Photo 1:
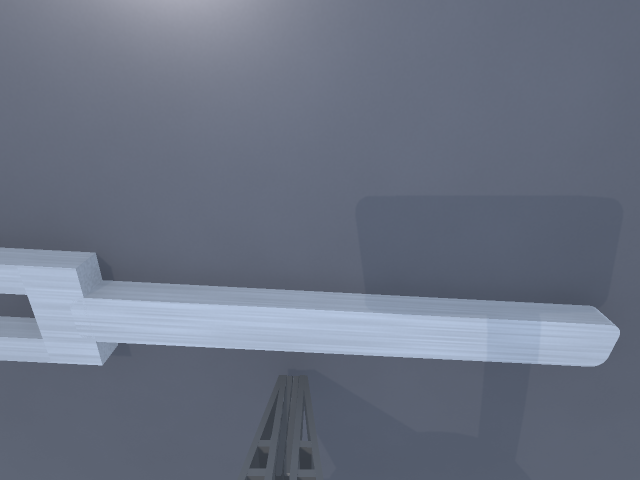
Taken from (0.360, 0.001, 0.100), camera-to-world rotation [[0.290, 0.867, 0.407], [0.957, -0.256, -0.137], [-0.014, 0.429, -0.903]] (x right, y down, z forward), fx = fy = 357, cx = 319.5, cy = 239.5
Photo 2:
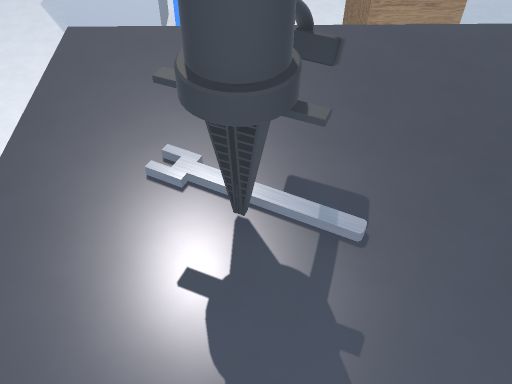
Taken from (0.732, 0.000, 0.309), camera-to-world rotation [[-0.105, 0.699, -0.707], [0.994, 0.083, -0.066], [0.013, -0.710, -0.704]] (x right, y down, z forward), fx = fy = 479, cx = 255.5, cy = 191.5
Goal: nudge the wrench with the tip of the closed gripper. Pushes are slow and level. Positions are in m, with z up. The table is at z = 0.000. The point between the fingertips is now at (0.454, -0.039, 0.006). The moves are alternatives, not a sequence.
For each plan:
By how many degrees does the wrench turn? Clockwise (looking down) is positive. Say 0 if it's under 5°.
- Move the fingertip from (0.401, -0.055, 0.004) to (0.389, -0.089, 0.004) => 0
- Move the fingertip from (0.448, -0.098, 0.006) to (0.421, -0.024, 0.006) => 0
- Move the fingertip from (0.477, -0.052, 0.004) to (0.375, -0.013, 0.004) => -24
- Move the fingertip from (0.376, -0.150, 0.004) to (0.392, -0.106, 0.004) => 0
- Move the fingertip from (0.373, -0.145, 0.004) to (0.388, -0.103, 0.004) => 0
